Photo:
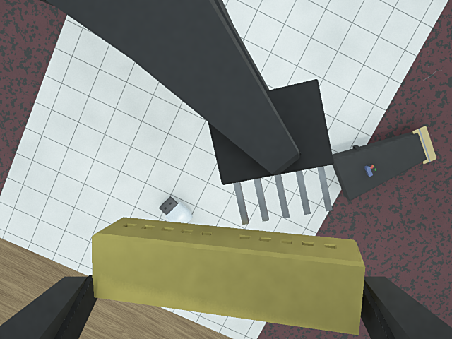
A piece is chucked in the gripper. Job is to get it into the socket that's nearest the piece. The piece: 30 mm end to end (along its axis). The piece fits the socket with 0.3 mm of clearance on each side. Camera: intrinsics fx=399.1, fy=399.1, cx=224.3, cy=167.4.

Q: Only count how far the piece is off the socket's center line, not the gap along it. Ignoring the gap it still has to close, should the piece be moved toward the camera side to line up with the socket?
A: Yes
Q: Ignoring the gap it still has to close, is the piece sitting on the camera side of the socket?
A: No
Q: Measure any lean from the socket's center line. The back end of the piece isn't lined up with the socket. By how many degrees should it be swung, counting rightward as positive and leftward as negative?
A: +15°
